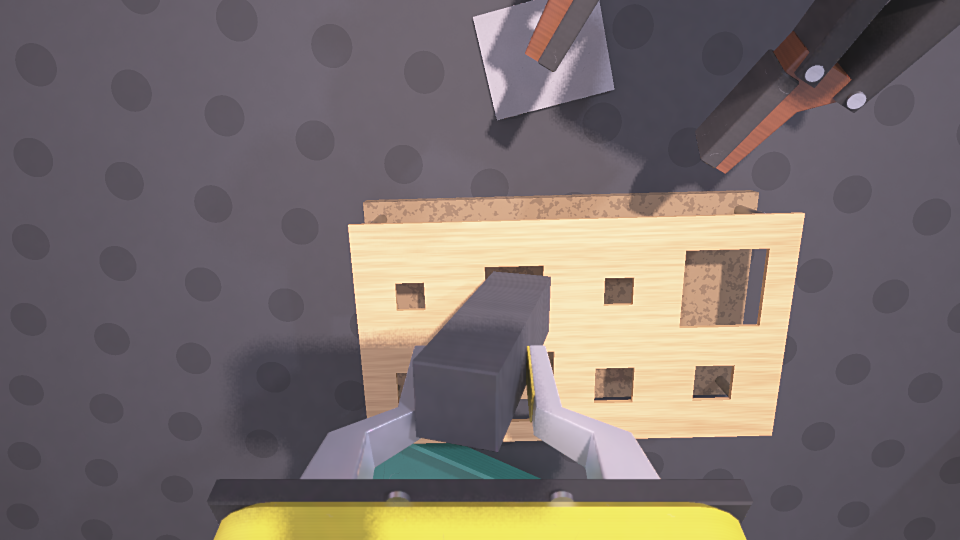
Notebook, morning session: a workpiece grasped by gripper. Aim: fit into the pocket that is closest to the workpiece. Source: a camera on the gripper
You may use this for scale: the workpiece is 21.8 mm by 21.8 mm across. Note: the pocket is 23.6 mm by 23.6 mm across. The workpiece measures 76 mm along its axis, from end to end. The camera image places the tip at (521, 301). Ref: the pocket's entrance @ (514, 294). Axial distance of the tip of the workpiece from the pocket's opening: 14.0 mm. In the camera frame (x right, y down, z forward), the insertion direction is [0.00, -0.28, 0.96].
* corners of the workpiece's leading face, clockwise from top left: (495, 272), (549, 277), (547, 329), (494, 323)
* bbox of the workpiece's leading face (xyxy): [494, 272, 549, 329]
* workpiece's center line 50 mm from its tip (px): (484, 359)
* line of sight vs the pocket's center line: 19 deg
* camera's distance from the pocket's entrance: 21.1 cm
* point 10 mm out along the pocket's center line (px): (516, 302)
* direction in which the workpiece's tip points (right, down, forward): [0.29, -0.29, 0.91]
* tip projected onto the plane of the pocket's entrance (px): (518, 289)
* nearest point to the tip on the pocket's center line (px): (516, 306)

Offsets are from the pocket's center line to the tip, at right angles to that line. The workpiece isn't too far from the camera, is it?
No, it isn't.

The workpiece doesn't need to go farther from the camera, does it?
Yes, it does.

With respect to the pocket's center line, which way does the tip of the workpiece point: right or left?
right

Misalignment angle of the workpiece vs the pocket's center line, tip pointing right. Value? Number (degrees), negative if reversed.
17

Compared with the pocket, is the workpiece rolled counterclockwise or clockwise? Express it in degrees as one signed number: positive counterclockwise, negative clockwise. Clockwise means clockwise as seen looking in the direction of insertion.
-1
